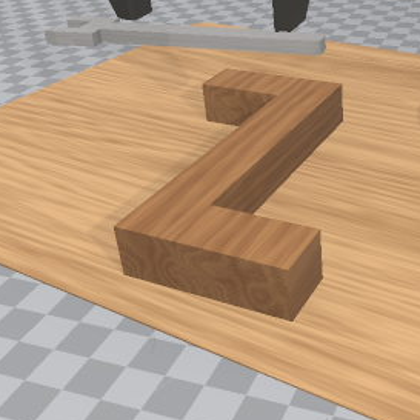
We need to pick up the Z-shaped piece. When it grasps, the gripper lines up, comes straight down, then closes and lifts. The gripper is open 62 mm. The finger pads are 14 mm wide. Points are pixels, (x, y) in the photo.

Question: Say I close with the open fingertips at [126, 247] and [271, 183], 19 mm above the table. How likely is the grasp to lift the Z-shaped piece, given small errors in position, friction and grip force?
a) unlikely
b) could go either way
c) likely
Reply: b
